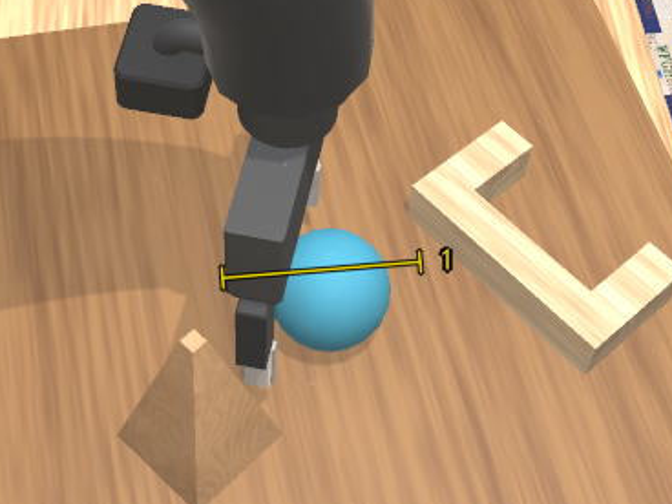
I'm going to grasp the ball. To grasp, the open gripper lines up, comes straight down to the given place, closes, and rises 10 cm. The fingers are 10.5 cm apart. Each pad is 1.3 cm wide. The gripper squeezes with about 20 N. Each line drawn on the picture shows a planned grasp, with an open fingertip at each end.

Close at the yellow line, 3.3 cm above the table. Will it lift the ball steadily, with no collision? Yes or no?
Yes
